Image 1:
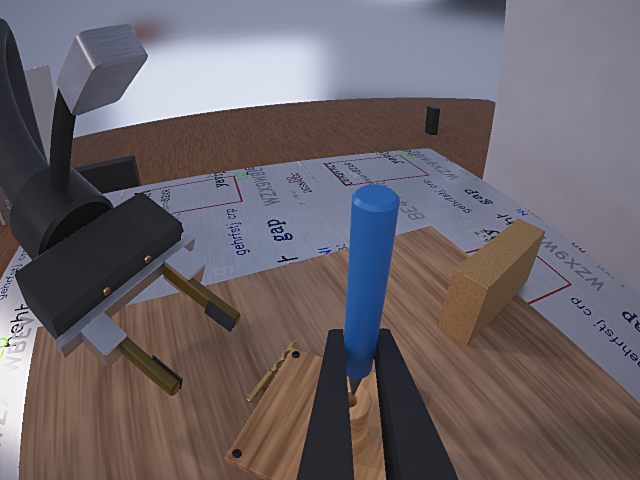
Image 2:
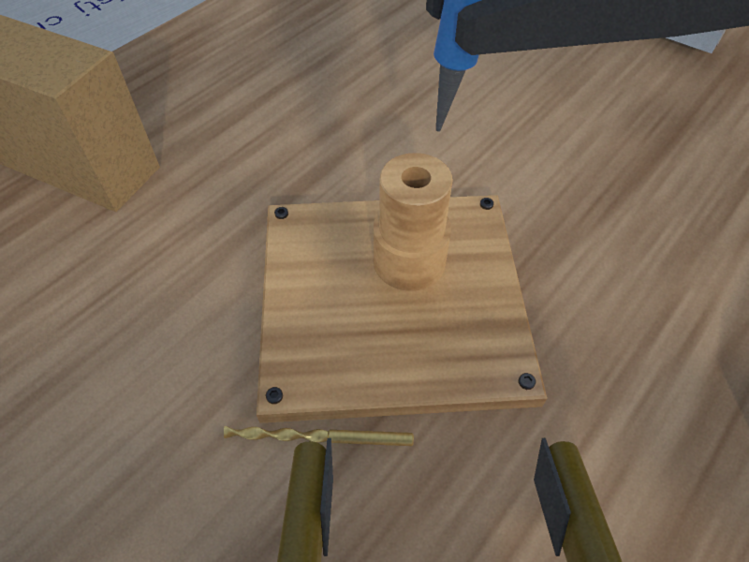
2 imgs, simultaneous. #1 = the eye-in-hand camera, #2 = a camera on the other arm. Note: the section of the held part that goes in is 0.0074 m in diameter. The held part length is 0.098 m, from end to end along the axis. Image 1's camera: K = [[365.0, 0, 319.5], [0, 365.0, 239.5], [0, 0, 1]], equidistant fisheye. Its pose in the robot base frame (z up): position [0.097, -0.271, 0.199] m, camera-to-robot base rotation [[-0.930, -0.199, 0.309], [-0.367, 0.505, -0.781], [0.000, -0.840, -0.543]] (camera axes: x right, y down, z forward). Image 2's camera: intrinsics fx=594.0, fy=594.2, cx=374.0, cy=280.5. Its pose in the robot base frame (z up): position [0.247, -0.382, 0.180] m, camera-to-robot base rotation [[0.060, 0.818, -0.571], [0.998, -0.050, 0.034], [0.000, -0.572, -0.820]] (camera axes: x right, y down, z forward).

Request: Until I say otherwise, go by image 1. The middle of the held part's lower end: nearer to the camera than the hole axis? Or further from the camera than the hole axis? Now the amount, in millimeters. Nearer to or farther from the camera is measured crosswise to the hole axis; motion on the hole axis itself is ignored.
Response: 6.3 mm nearer
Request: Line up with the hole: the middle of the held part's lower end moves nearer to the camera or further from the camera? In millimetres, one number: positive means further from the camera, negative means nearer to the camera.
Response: 6.3
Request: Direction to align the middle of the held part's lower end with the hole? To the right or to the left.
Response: Left
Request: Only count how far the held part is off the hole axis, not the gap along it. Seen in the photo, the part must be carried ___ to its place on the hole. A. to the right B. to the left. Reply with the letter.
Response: B
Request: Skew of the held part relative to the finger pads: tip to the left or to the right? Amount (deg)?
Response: 1° right
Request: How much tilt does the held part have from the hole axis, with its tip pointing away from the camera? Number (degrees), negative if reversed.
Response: 6
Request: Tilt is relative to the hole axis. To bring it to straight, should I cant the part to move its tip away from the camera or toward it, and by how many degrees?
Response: Tip toward the camera, 6°
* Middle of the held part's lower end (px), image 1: [353, 393]
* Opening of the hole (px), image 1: [348, 399]
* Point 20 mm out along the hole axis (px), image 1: [350, 375]
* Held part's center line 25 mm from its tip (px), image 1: [357, 364]
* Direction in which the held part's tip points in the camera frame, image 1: [0.01, 0.77, 0.63]
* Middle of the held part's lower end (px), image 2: [438, 129]
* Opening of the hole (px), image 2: [416, 177]
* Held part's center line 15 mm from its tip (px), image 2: [448, 84]
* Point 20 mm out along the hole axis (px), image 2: [420, 125]
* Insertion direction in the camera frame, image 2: [0.00, 0.57, 0.82]
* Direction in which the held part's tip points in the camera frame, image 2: [-0.11, 0.60, 0.79]
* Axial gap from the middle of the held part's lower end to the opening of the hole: 15.3 mm
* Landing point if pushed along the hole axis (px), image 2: [433, 168]
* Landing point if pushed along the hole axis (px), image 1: [350, 411]
